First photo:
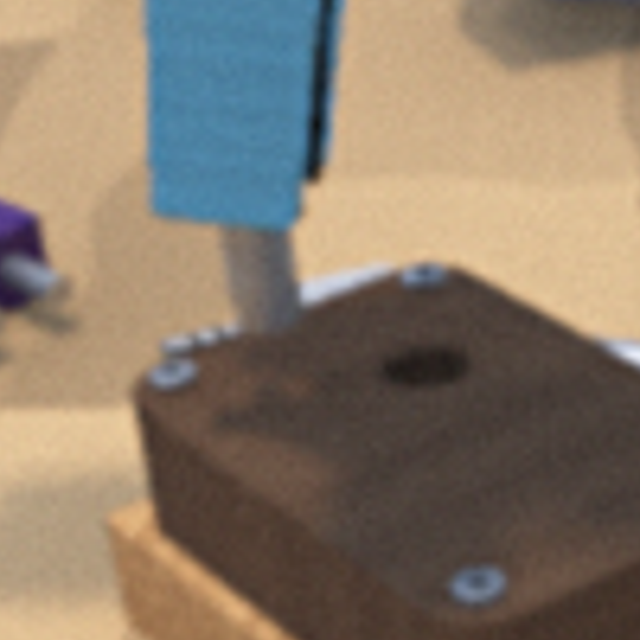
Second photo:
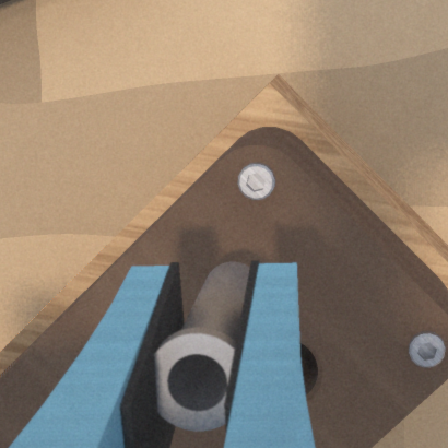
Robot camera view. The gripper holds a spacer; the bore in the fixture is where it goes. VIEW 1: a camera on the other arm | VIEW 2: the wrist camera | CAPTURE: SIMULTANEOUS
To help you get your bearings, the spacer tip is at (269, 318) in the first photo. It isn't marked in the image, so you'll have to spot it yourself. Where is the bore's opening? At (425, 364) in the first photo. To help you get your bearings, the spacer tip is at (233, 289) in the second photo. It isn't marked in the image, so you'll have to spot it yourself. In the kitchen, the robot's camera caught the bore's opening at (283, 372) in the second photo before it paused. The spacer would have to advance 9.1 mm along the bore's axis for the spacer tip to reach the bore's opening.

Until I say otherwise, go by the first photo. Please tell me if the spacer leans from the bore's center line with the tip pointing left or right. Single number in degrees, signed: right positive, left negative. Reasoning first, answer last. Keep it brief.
Tip at (269, 318)
10 mm back along its center line: (255, 234)
If it were straight, that would be at (256, 235)
The difference has a component of 1.3 px left
At about 9.49 px/mm, that's 1.3 / 9.49 = 0.1 mm
Its rear end leans asin(0.1 / 10) = 1° that way, so its tip points right
Answer: 1

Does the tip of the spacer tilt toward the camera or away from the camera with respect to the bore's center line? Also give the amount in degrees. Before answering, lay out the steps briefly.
If it were straight, the spacer would be seen about 64° from end-on
It's seen about 66° from end-on
Its rear end leans 66 - 64 = 2° away from the camera, so its tip points toward the camera
Answer: Toward, 2 deg

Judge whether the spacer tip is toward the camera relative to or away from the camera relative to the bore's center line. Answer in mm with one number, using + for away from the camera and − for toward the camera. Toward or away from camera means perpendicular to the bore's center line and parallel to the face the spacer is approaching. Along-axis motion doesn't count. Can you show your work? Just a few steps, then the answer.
The first photo: tip at (269, 318), bore at (425, 364)
The second photo: tip at (233, 289), bore at (283, 372)
Let g be the gap along the axis, d the offset away from the first photo's camera, and s the offset to the right in the first photo
s ≈ -16.0 mm
In the first photo it looks 7.1 mm out along the axis: 0.88 g + 0.47 d + 0.01 s = 7.1
In the second photo it looks -8.9 mm across the axis (right is positive): 0.88 d + 0.48 s = -8.9
Solving: g = 9.0 mm, d = -1.4 mm
Answer: -1.4
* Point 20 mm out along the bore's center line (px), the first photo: (405, 200)
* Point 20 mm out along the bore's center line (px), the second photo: (270, 433)
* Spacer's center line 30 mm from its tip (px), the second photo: (201, 371)
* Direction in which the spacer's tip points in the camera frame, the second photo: [0.01, -0.17, 0.99]
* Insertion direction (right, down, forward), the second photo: [0.03, -0.19, 0.98]
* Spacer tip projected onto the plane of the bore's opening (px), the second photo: (241, 270)
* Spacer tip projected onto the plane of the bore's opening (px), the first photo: (280, 391)

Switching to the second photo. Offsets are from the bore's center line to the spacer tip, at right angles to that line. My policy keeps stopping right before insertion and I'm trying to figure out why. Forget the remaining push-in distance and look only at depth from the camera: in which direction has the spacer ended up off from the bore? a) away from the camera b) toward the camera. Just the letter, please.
b

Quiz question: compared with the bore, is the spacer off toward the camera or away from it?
Toward it
